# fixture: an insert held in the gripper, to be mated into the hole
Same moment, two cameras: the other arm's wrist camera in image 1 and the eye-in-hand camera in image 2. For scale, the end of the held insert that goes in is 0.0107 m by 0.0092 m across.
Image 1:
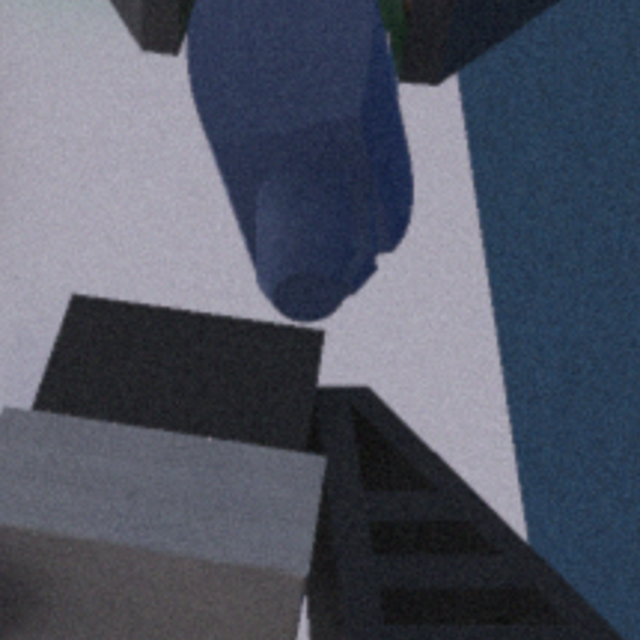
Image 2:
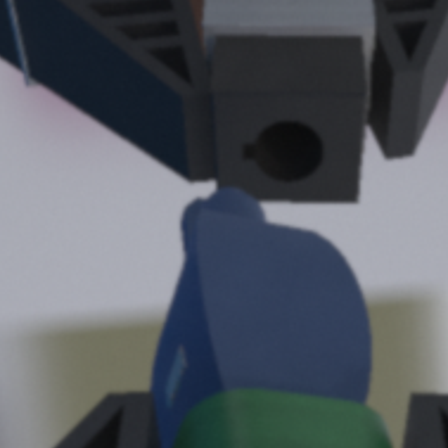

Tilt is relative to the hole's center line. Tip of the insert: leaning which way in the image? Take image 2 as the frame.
Left

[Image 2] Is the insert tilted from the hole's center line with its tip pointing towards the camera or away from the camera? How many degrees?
Away, 1°

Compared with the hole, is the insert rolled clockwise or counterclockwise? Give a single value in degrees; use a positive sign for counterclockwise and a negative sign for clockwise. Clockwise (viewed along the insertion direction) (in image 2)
-19

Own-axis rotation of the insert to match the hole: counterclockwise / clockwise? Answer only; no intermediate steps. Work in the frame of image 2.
Counterclockwise

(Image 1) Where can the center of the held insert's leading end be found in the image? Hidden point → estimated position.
[307, 297]

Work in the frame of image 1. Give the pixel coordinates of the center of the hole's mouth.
[195, 382]

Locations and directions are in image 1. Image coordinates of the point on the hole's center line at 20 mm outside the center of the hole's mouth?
[234, 225]

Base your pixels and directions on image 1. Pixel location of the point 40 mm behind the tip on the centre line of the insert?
[303, 37]

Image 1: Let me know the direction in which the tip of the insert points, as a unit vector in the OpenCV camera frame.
[-0.07, 0.79, -0.61]

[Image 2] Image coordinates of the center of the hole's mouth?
[288, 152]

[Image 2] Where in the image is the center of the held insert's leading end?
[227, 208]

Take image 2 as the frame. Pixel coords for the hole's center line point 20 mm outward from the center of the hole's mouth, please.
[288, 251]

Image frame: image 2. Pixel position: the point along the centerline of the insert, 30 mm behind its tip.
[255, 381]

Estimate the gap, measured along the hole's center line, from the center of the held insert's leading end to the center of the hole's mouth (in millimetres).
11.8 mm

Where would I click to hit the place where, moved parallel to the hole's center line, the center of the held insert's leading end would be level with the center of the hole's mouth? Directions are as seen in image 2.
[230, 151]

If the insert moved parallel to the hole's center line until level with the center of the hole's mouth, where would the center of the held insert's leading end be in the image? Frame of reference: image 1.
[288, 396]
